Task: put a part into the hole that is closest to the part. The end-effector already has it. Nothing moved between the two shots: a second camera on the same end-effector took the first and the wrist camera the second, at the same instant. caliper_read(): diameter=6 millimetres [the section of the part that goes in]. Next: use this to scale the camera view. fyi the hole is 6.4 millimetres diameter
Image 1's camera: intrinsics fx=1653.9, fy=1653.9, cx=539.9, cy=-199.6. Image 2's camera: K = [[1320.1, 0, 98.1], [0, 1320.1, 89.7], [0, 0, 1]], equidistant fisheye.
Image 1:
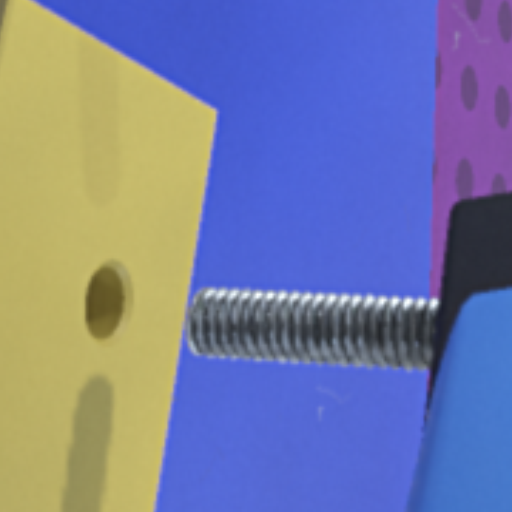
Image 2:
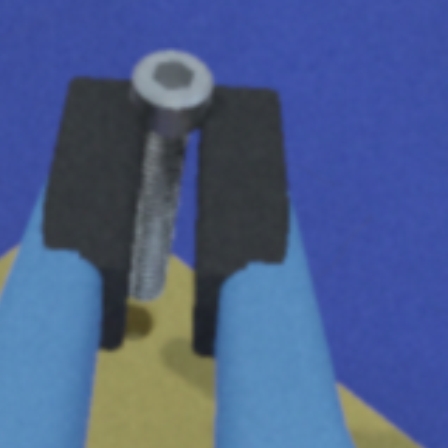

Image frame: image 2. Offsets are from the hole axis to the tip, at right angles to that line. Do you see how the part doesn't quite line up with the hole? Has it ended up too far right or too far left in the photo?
It's ended up too far right.
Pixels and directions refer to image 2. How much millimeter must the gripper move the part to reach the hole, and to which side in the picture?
1.4 mm to the left
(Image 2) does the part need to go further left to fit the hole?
yes
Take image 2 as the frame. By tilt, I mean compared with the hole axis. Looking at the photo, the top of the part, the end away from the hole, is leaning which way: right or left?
right
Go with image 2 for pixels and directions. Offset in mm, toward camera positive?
0.9 mm
